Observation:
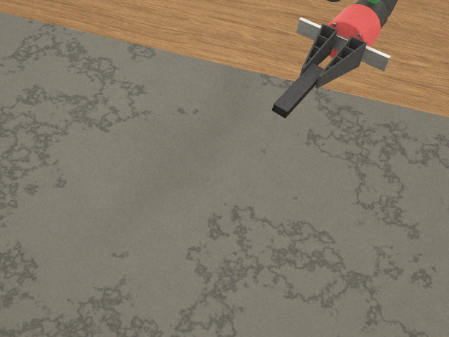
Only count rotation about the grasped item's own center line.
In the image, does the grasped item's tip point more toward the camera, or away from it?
toward
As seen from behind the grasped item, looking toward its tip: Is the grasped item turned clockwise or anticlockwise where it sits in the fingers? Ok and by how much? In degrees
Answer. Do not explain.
6° anticlockwise
